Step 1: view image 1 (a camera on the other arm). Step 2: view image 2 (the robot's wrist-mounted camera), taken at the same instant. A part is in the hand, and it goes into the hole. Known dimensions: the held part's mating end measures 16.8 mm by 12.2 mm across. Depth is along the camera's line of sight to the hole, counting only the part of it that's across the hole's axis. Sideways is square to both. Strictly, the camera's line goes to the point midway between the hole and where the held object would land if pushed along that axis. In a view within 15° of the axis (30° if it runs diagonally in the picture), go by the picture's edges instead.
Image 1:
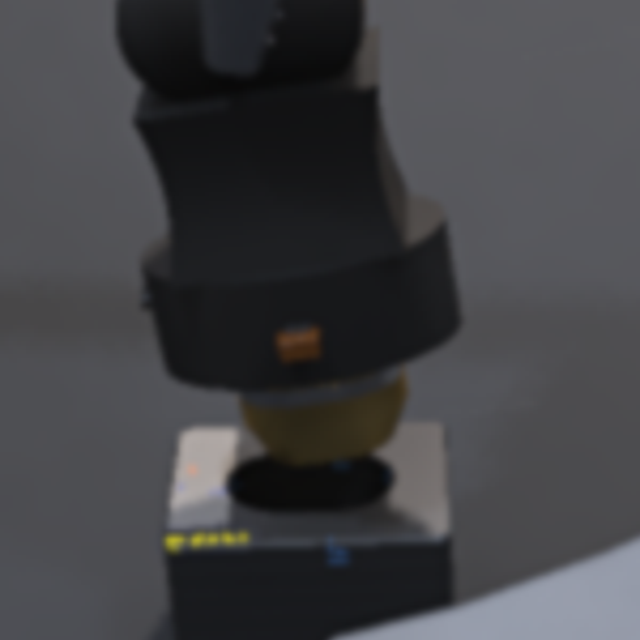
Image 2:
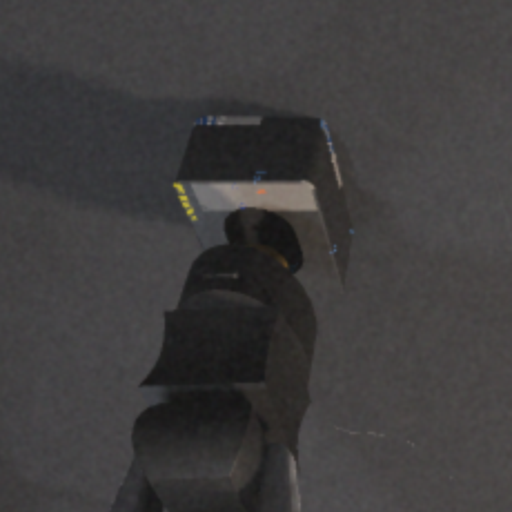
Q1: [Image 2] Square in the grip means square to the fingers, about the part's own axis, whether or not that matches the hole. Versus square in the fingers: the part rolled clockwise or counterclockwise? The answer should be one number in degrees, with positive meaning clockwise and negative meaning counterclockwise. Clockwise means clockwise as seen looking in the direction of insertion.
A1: 0
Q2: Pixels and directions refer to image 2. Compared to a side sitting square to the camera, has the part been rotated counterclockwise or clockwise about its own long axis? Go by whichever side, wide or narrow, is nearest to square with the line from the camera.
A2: counterclockwise
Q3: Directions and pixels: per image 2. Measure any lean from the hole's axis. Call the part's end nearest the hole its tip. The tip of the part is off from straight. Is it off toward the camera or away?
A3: away
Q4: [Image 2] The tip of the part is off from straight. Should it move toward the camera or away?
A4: toward
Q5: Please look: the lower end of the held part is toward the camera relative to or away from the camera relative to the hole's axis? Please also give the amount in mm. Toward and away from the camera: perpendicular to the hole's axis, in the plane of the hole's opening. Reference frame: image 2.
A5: away, 2.3 mm
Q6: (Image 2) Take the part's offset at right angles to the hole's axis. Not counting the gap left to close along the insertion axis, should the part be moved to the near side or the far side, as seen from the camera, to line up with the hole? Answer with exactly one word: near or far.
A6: near
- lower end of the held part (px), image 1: (332, 439)
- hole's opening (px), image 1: (310, 480)
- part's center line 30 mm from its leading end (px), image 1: (276, 154)
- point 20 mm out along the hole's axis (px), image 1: (297, 301)
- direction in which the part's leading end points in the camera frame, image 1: [0.13, 0.84, 0.52]
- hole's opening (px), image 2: (264, 244)
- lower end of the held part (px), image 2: (263, 272)
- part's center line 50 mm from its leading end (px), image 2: (208, 498)
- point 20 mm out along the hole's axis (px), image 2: (244, 329)
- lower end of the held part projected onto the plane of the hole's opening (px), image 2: (267, 254)
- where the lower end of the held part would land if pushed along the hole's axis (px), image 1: (334, 480)
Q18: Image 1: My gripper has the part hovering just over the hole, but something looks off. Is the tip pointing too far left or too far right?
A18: Too far right.
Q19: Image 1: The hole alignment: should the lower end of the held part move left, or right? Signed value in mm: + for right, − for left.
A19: -2.5
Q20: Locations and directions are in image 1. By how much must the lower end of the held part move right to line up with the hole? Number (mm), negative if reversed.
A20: -2.5
